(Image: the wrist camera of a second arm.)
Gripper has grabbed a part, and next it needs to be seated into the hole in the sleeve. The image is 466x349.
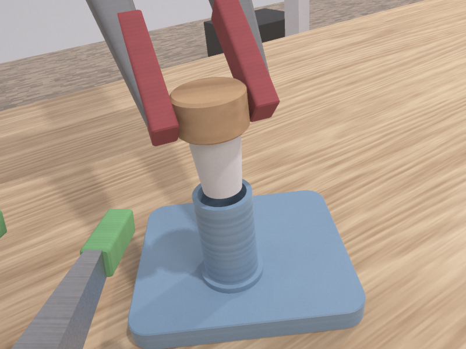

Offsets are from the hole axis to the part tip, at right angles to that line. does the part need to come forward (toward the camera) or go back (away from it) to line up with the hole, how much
back, 2 mm
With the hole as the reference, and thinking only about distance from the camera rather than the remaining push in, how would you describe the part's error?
Closer to the camera than the target
